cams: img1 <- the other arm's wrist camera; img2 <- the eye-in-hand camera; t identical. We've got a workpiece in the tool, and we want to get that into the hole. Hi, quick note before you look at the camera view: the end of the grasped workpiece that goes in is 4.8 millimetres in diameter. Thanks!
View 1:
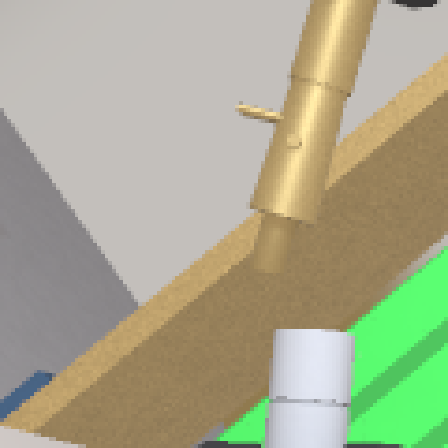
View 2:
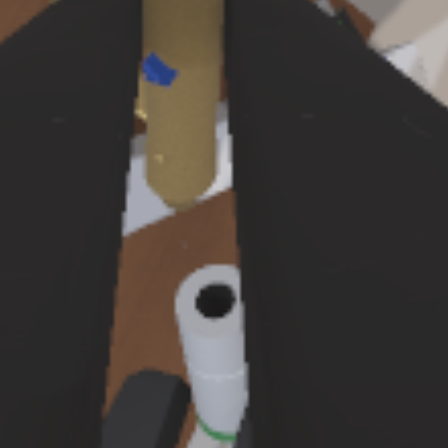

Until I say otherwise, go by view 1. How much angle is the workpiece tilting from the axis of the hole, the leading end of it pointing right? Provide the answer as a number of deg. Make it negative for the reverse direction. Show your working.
Leading end at x=265, y=271
30 mm back along its center line: x=330, y=52
If it were straight, that would be at x=286, y=52
The difference has a component of 43.4 px right
At about 7.51 px/mm, that's 43.4 / 7.51 = 5.8 mm
Its back end leans asin(5.8 / 30) = 11° that way, so its leading end points left
=> -11
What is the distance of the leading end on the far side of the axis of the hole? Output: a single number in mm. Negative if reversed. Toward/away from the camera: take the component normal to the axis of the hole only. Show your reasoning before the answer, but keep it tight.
View 1: leading end at x=265, y=271, hole at x=314, y=333
View 2: leading end at x=180, y=193, hole at x=215, y=300
Let g be the gap along the axis, d the offset away from view 1's camera, and s the offset to the right in view 1
s ≈ -6.8 mm
In view 1 it looks 7.5 mm out along the axis: 0.99 g - 0.12 d = 7.5
In view 2 it looks 13.2 mm out along the axis: 0.56 g + 0.72 d - 0.41 s = 13.2
Solving: g = 8.5 mm, d = 7.8 mm
=> +7.8
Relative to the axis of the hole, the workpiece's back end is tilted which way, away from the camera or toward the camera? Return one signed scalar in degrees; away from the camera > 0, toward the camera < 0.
-9
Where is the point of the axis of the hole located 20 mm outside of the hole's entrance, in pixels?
x=328, y=176
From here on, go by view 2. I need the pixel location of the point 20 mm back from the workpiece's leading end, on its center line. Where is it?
x=181, y=118
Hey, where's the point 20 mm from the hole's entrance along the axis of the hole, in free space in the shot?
x=197, y=199
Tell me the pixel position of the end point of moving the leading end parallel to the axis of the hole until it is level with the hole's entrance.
x=188, y=235
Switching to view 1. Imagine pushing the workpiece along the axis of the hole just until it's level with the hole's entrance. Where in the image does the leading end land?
x=259, y=337
